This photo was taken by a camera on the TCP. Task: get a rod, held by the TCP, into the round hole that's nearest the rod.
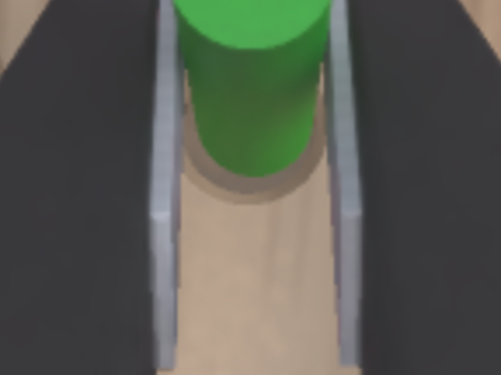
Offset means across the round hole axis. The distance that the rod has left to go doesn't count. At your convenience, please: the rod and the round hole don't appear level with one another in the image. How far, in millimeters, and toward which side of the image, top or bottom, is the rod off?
Toward the bottom, 0.9 mm
